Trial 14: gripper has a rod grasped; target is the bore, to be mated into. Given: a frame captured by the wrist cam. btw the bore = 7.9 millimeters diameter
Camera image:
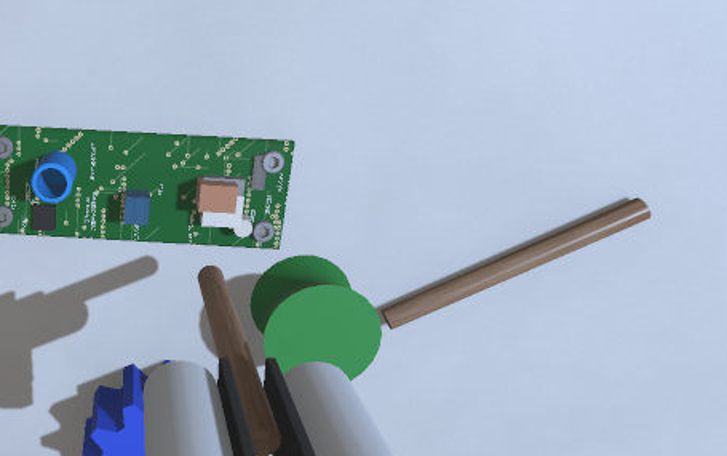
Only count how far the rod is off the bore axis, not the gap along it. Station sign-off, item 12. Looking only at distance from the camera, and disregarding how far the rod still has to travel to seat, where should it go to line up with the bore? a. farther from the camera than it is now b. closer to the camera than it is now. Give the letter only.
b

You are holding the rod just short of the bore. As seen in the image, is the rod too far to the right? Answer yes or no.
Yes

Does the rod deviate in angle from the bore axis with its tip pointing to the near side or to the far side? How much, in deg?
0°

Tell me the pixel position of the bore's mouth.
(51, 183)

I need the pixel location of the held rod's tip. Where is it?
(210, 277)

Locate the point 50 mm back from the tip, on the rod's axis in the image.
(240, 375)

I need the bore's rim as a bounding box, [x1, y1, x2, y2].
[35, 168, 66, 198]

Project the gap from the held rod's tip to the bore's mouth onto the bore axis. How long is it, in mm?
Hard to tell when looking along the axis: about 0 to 15 mm. A side view would settle it.

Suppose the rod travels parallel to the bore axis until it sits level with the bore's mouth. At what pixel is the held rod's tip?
(207, 268)
